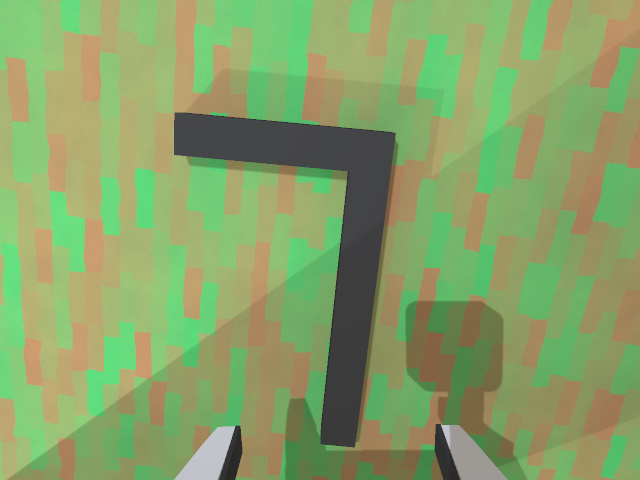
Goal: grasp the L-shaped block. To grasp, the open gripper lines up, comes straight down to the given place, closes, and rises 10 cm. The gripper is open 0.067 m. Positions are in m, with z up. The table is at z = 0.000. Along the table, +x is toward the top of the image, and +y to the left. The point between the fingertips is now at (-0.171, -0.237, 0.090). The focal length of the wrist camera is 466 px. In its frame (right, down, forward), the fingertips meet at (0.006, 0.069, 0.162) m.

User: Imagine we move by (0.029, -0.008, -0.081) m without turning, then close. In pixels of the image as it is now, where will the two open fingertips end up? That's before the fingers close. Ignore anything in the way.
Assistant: (284, 279) and (419, 276)

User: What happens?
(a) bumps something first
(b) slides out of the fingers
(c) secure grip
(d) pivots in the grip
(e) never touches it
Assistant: c

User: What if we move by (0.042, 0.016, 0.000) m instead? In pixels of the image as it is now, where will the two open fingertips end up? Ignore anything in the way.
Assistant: (188, 328) and (394, 325)

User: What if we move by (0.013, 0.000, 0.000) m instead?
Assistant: (240, 407) and (437, 405)
